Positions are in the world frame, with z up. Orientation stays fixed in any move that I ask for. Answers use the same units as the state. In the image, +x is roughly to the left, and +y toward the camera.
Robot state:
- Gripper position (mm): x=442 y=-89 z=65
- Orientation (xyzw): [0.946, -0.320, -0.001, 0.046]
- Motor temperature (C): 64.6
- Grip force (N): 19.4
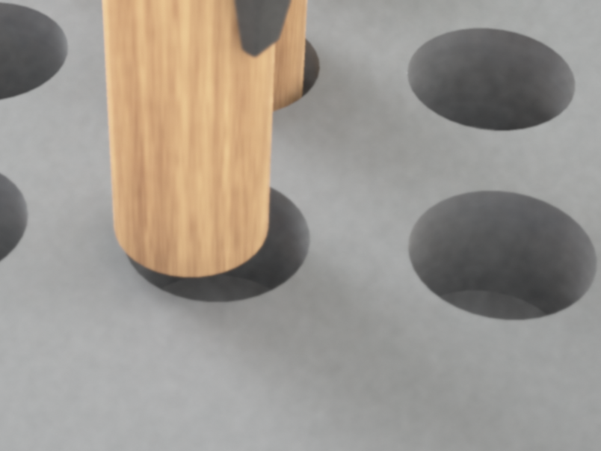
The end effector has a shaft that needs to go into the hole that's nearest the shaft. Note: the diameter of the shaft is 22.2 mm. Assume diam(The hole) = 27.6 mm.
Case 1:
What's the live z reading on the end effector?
65 mm
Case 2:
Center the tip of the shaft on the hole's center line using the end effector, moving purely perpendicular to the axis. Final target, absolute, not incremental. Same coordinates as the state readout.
x=438 y=-92 z=65
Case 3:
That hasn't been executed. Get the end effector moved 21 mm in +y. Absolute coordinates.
x=442 y=-68 z=65
